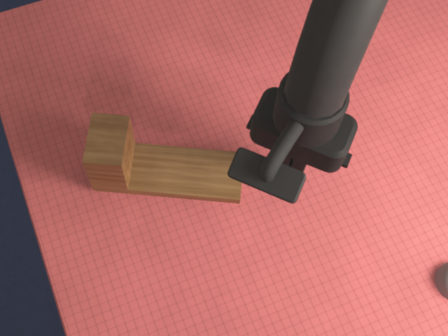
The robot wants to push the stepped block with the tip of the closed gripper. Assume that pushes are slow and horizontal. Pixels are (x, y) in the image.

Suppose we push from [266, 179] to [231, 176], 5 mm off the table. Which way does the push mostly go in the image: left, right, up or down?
left

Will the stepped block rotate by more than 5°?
No.
